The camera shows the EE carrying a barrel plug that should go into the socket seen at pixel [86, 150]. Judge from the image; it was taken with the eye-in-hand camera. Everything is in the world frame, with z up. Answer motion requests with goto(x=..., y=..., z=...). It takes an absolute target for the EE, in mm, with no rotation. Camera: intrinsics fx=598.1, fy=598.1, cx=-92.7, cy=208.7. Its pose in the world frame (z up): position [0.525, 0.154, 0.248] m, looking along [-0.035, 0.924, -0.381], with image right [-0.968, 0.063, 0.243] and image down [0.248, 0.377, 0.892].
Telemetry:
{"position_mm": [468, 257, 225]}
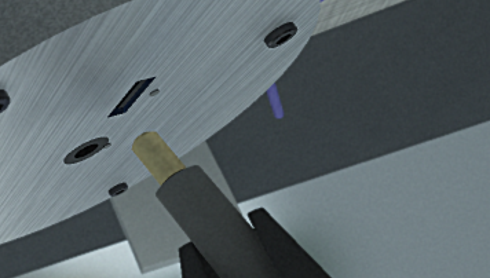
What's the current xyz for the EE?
[468, 257, 225]
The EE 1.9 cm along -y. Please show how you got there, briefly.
Now at [468, 257, 225]
Move by [0, -19, 0]
x: 468 + 0 = 468
y: 257 - 19 = 238
z: 225 + 0 = 225
Final answer: goto(x=468, y=238, z=225)
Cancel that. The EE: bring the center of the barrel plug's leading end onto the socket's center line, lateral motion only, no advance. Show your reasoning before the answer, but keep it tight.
Now at [468, 257, 225]
Move by [2, 20, 0]
x: 468 + 2 = 470
y: 257 + 20 = 277
z: 225 + 0 = 225
Final answer: goto(x=470, y=277, z=225)
